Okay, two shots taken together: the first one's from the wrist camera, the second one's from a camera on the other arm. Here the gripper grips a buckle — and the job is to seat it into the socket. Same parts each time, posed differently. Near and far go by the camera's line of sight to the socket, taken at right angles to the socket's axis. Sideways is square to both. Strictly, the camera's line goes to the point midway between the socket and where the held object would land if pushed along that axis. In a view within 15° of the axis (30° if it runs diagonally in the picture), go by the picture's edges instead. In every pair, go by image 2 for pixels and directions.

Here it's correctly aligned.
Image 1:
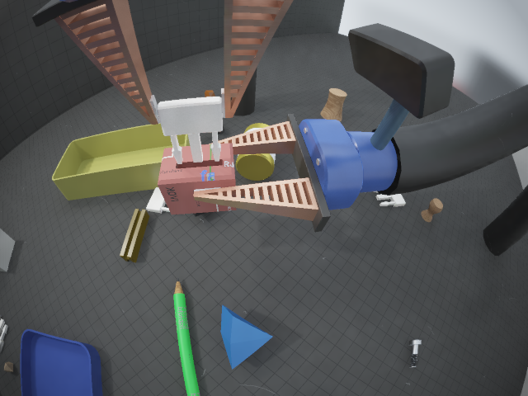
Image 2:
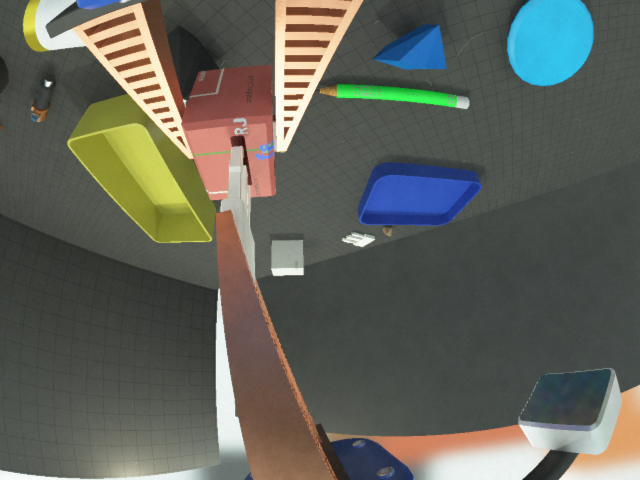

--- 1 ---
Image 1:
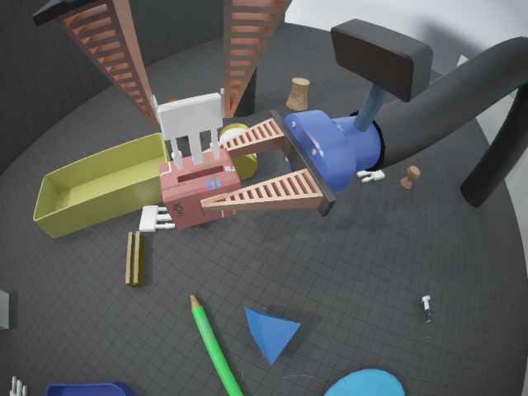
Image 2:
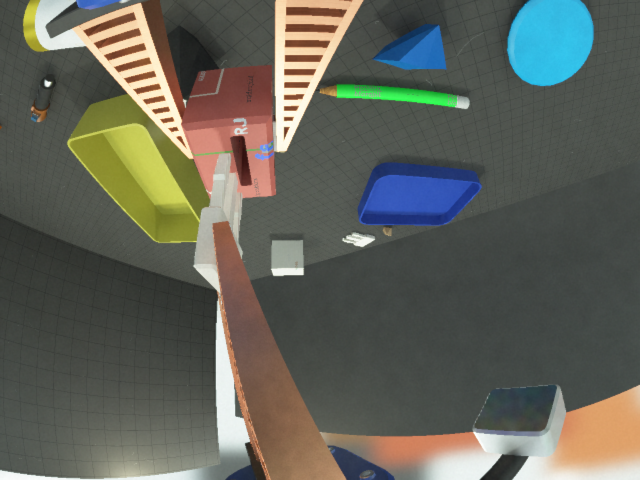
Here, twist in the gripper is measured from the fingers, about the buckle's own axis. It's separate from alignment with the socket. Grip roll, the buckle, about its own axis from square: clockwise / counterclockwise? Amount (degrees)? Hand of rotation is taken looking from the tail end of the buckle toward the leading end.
16° counterclockwise

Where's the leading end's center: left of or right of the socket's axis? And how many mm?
4.3 mm left
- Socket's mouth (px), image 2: (242, 163)
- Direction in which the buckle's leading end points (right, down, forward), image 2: [-0.06, -0.90, 0.44]
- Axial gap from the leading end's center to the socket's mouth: 7.5 mm

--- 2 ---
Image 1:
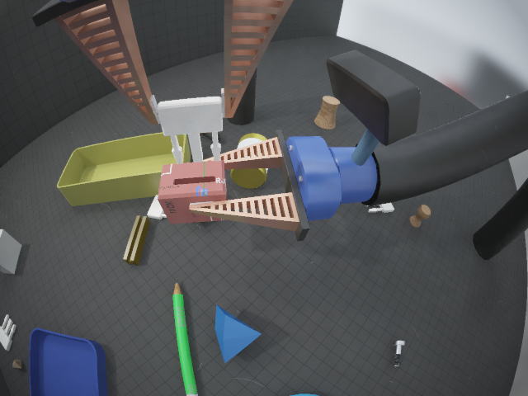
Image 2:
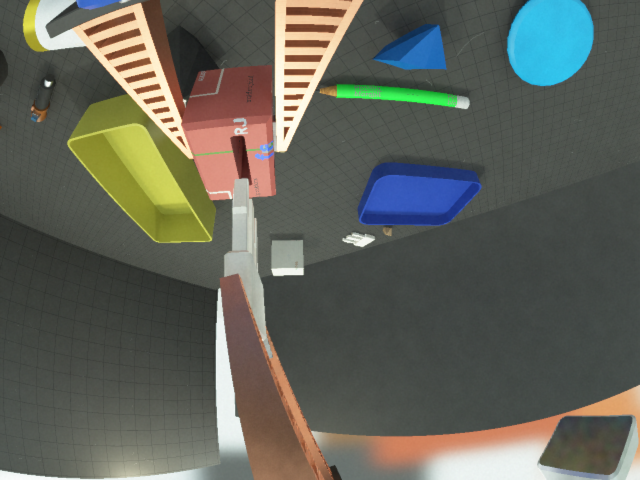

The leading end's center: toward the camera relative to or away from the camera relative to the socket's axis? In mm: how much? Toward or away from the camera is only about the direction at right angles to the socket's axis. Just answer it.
7.9 mm toward

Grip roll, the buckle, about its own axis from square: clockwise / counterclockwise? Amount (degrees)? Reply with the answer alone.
0°

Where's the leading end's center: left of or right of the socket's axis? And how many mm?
2.6 mm right
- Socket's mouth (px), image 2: (242, 163)
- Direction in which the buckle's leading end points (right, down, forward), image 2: [-0.12, -0.90, 0.41]
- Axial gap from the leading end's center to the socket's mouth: 26.5 mm

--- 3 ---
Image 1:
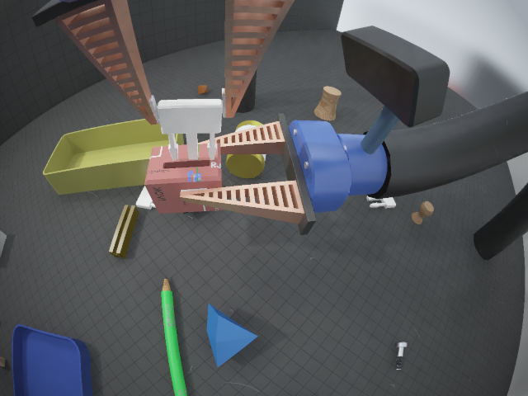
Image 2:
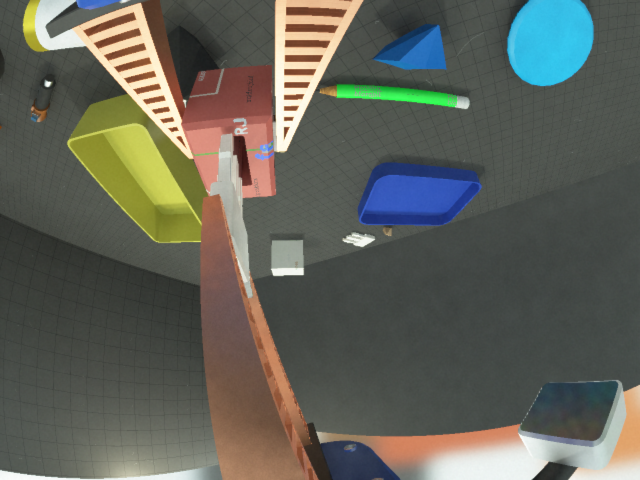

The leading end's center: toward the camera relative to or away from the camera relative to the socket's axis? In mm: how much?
4.8 mm toward

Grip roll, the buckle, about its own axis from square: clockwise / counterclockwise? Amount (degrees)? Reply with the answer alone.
0°

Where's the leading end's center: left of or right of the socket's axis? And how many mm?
4.5 mm left
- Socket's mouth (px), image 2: (242, 163)
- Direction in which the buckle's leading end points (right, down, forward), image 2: [-0.17, -0.88, 0.45]
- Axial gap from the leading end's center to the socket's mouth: 2.7 mm

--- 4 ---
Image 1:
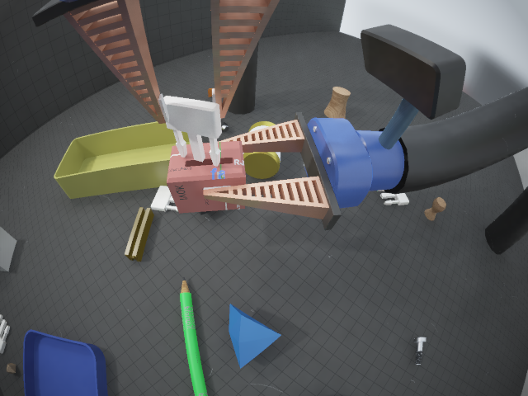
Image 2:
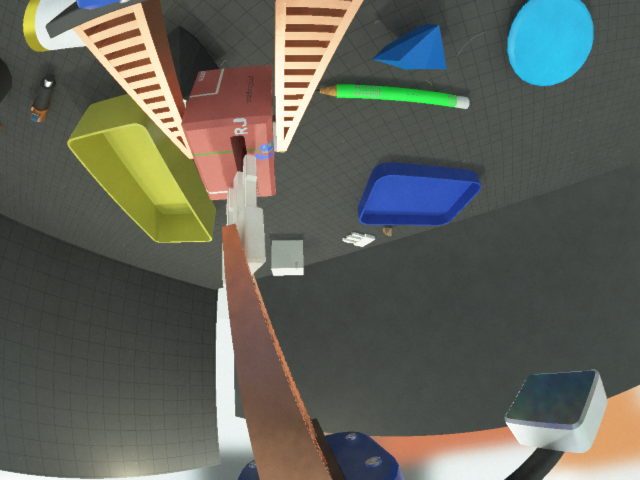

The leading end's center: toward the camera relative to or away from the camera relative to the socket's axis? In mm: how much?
6.4 mm away

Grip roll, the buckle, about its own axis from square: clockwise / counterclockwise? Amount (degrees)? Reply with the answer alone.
26° clockwise

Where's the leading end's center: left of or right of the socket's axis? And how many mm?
0.5 mm left
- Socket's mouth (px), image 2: (242, 163)
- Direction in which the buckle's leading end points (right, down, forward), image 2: [-0.13, -0.91, 0.38]
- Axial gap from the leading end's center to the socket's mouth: 1.9 mm

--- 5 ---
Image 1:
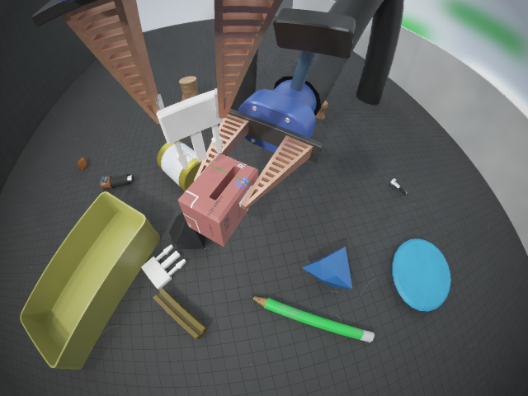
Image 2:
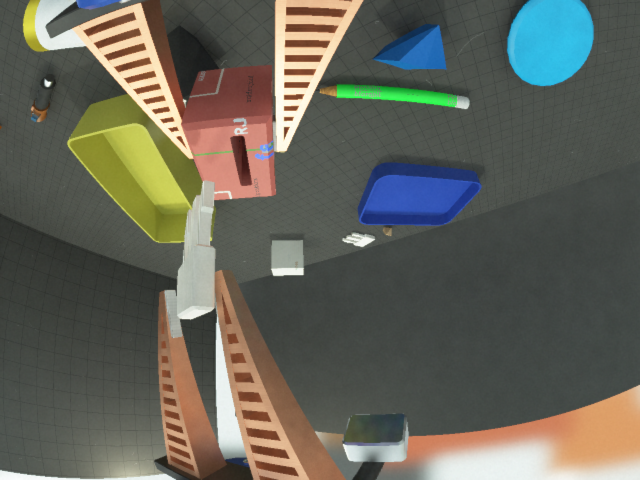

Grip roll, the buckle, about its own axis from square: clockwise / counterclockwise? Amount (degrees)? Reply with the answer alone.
23° counterclockwise

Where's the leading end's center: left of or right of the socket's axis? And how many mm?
17.1 mm left
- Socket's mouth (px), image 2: (242, 163)
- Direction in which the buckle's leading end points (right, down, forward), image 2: [-0.08, -0.93, 0.36]
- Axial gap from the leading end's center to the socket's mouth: 16.8 mm
